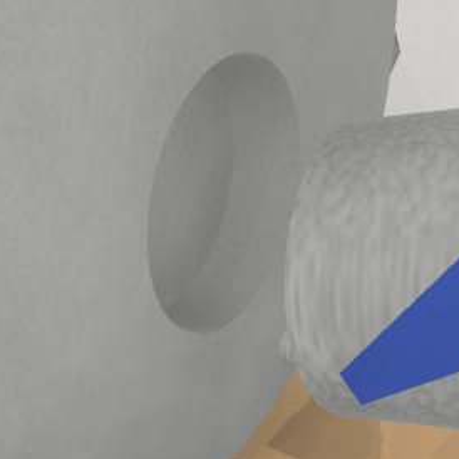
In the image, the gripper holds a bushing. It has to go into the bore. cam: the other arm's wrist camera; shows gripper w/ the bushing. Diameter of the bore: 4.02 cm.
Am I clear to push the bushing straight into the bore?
No. Swing the bushing's back end 10.6° down in the image and 2.9° away from the camera, pivoting on its leading end. Move the bushing 6.5 mm up in the image and 4.3 mm toward the camera. Then slide it straight in.
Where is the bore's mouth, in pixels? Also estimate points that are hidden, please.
[229, 199]
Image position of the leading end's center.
[357, 270]
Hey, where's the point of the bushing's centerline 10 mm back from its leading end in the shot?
[432, 271]
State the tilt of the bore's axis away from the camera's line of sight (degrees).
60.1°
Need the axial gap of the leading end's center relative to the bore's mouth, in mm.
19.3 mm
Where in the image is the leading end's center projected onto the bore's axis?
[357, 220]
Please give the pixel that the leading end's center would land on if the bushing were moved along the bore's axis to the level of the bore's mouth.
[233, 246]
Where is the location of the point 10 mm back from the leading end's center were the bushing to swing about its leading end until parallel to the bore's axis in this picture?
[431, 285]
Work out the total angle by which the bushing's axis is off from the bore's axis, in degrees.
11.0°
